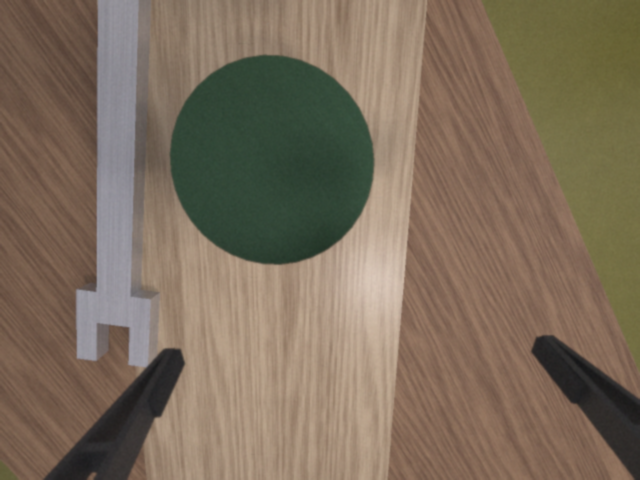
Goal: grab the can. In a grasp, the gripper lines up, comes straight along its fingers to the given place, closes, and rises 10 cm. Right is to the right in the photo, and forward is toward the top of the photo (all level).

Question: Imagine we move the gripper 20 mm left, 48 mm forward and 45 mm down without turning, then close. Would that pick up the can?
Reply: Yes.

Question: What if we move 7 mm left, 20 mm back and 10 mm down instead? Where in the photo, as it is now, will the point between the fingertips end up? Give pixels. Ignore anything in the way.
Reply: (333, 385)

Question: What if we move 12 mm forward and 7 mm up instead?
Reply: (361, 325)

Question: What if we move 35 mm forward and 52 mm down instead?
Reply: (346, 216)

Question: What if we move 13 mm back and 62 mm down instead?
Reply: (342, 306)
